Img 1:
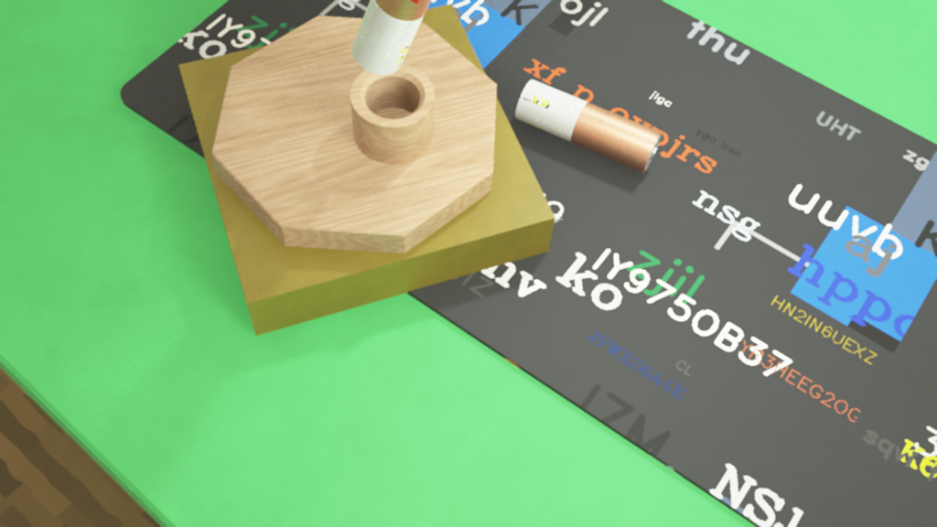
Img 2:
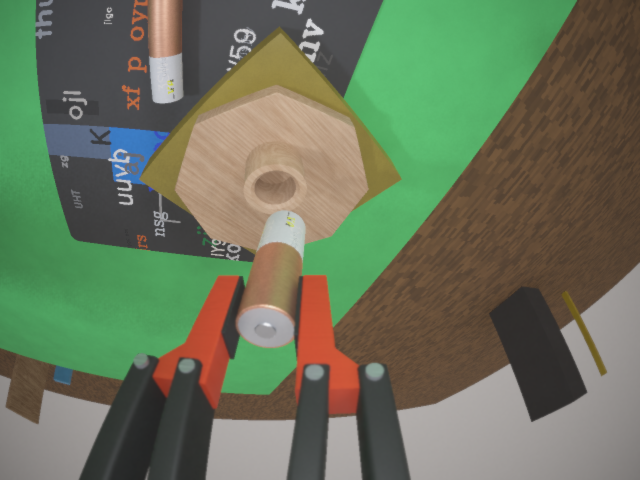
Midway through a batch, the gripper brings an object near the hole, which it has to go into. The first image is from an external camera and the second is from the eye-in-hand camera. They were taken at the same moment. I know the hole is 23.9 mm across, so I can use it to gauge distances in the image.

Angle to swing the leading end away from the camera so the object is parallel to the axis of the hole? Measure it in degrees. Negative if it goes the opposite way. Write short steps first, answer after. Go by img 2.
If it were straight, the object would be seen about 45° from end-on
It's seen about 29° from end-on
Its back end leans 45 - 29 = 16° toward the camera, so its leading end points away from the camera
Answer: -16
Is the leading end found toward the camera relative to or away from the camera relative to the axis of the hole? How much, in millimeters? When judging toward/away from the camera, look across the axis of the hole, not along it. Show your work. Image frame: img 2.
Img 2: leading end at (285, 228), hole at (275, 190)
Img 1: leading end at (376, 55), hole at (392, 94)
Let g be the gap along the axis, d the offset away from img 2's camera, and s the offset to the right in img 2
s ≈ 4.0 mm
In img 2 it looks 19.7 mm out along the axis: 0.62 g + 0.79 d - 0.01 s = 19.7
In img 1 it looks -6.1 mm across the axis (right is positive): -0.92 d - 0.4 s = -6.1
Solving: g = 25.6 mm, d = 4.9 mm
Answer: away, 4.9 mm
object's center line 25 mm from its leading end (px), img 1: (395, 11)
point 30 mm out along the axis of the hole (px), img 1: (391, 44)
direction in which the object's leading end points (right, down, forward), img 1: [-0.36, 0.53, 0.77]
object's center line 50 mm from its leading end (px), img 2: (272, 290)
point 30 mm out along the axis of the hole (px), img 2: (277, 228)
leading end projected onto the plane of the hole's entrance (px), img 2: (282, 197)
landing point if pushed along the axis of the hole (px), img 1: (378, 97)
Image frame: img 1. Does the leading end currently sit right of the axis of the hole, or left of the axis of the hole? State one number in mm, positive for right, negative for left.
-6.1
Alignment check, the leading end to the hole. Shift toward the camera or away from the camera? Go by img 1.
away
